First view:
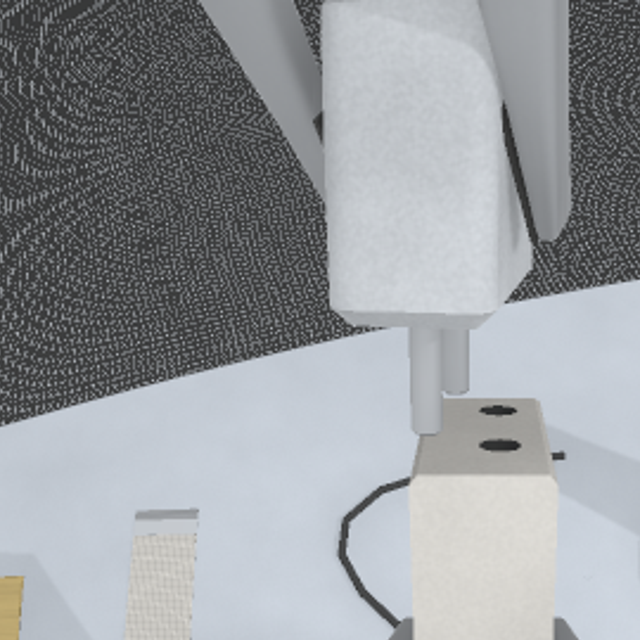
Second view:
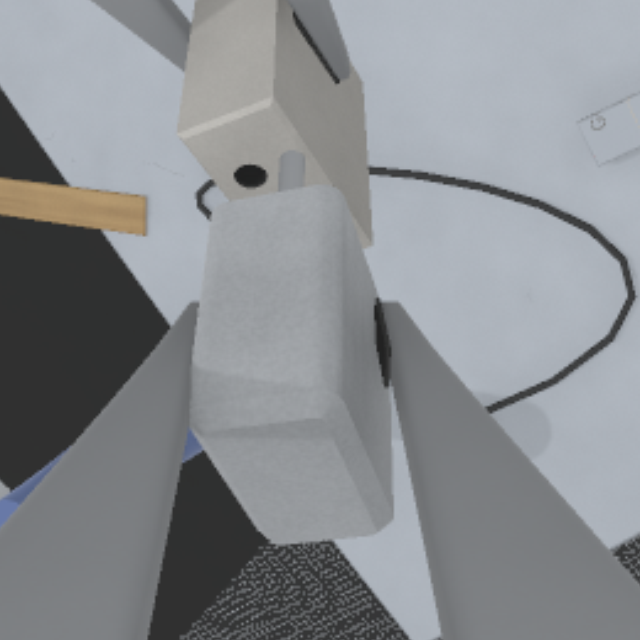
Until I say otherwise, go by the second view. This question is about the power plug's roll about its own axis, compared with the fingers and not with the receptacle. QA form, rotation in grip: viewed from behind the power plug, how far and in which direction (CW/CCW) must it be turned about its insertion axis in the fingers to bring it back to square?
16° CW
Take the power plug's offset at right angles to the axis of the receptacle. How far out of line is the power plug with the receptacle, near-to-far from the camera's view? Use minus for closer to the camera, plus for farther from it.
-6.8 mm
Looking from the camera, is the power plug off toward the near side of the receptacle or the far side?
Near side
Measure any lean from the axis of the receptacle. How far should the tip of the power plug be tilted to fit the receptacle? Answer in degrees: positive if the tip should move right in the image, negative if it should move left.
-2°
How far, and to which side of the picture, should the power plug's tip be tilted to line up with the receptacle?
2° to the left
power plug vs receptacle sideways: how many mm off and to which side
5.9 mm, right
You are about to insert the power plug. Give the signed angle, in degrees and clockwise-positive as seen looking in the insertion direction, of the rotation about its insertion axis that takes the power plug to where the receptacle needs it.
-10°
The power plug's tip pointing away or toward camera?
away
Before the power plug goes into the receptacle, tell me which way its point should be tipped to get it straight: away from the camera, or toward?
Toward
